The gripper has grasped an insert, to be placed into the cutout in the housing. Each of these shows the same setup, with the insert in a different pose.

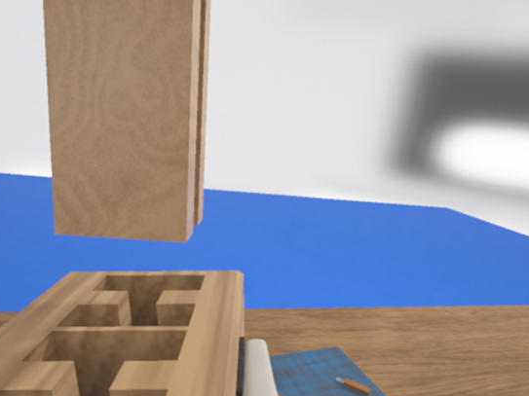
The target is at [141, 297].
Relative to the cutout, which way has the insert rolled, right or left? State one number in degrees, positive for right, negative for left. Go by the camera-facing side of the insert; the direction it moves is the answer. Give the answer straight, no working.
0.4
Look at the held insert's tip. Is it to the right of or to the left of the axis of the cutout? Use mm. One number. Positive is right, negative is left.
1.7
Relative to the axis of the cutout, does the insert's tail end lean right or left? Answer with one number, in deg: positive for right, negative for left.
5.3
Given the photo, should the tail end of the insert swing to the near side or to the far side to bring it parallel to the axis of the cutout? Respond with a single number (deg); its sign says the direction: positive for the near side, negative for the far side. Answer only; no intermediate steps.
1.9
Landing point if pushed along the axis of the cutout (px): [146, 290]

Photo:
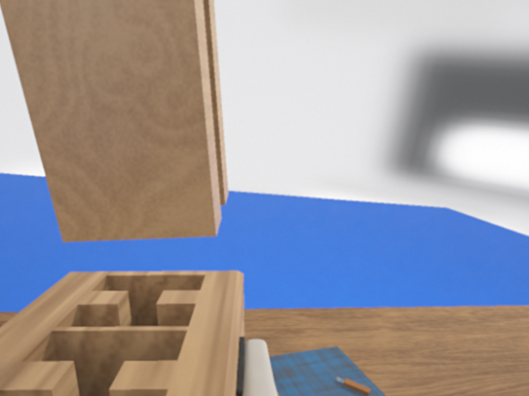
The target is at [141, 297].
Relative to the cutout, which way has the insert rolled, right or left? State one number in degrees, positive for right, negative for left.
-1.1
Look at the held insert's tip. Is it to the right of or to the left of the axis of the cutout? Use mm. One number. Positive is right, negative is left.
7.5
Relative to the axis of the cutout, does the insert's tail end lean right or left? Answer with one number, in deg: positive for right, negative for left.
-3.9
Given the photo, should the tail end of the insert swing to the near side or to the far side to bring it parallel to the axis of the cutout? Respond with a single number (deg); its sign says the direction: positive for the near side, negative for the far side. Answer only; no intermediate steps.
-5.2
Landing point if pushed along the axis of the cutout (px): [166, 311]

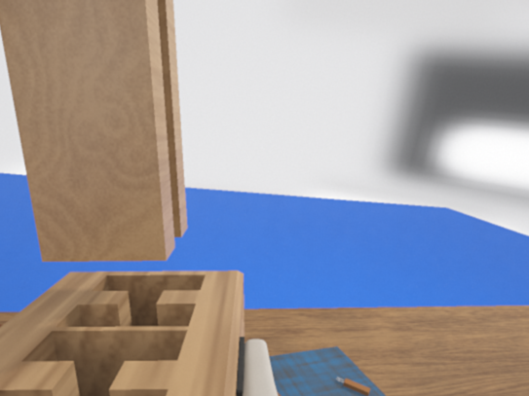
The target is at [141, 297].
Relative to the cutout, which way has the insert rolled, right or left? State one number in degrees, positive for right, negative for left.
0.1
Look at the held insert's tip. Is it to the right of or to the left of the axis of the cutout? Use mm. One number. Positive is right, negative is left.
-3.5
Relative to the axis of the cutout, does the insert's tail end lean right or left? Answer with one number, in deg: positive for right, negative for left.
-0.1
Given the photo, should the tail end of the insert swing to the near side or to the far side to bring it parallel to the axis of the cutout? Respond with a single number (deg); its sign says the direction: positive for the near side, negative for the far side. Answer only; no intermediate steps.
-0.1
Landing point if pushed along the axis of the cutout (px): [129, 286]

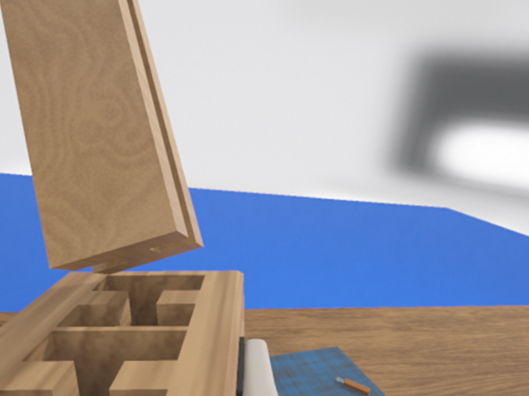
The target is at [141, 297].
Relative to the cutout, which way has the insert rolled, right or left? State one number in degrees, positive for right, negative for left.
0.0
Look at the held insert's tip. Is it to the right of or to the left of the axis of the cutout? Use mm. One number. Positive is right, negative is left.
0.3
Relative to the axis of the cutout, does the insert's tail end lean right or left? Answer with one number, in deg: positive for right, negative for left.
-6.8
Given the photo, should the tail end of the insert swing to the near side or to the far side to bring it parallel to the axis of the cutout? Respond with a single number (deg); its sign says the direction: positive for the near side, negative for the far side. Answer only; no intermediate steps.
29.5
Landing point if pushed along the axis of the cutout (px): [142, 296]
